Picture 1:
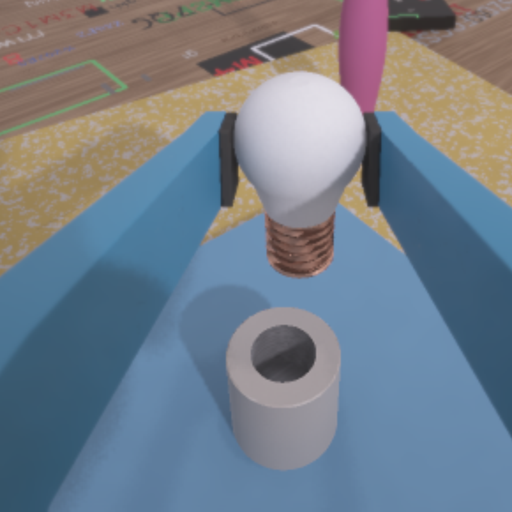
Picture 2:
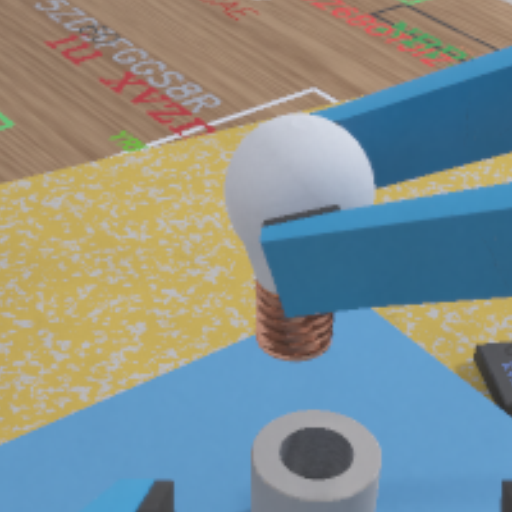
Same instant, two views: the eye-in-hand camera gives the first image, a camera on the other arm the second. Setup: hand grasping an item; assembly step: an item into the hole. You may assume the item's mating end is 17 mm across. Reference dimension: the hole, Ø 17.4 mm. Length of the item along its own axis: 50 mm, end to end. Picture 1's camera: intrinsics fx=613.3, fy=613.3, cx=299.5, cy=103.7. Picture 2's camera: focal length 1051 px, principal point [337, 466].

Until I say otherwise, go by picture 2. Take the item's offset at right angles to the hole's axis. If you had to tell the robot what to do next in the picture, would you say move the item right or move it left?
I'd say move it right.

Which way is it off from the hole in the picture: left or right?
Left

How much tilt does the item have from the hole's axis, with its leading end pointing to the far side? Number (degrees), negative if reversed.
0

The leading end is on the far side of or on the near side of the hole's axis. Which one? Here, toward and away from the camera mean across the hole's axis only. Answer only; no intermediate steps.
Far side

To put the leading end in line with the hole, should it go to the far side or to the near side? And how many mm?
Near side, 4 mm
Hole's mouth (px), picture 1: [283, 352]
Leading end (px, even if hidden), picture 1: [299, 254]
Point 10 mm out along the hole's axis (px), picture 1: [282, 328]
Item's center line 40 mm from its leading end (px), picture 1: [300, 120]
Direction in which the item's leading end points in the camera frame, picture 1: [0.00, 0.85, 0.53]
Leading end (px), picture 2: [293, 338]
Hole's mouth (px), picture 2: [316, 452]
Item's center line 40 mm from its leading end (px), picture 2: [300, 171]
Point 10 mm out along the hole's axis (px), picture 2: [318, 421]
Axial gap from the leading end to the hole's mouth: 30 mm
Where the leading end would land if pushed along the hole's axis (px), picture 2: [289, 438]
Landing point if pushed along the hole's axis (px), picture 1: [299, 332]
